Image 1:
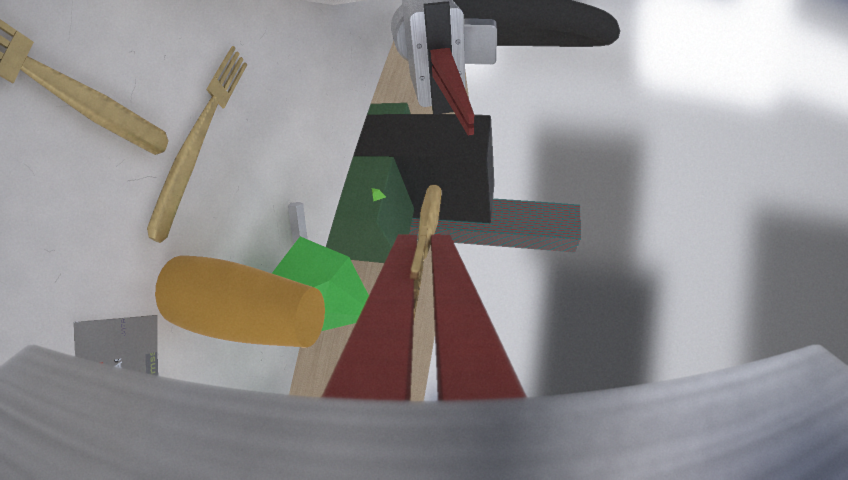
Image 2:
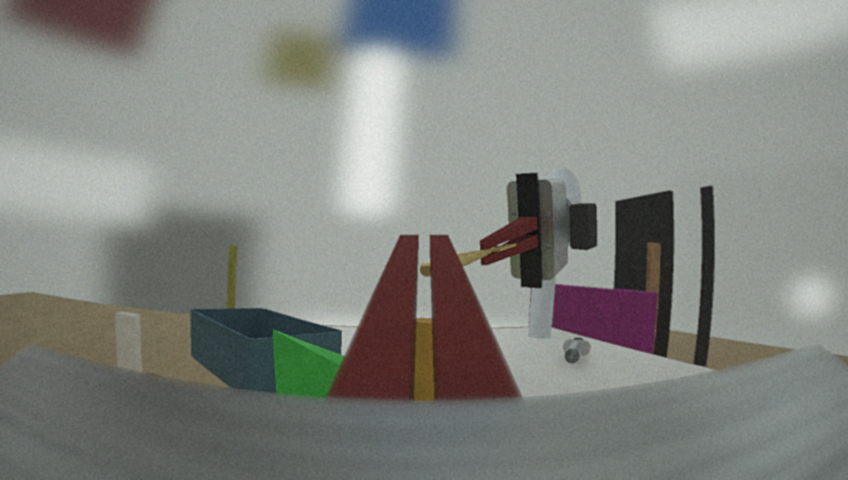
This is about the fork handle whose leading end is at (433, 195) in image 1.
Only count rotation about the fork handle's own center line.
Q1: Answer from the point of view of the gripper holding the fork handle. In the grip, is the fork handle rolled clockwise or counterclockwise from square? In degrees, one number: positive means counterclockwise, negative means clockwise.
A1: -6
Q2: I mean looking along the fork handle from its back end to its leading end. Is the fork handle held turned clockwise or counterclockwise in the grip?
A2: Clockwise
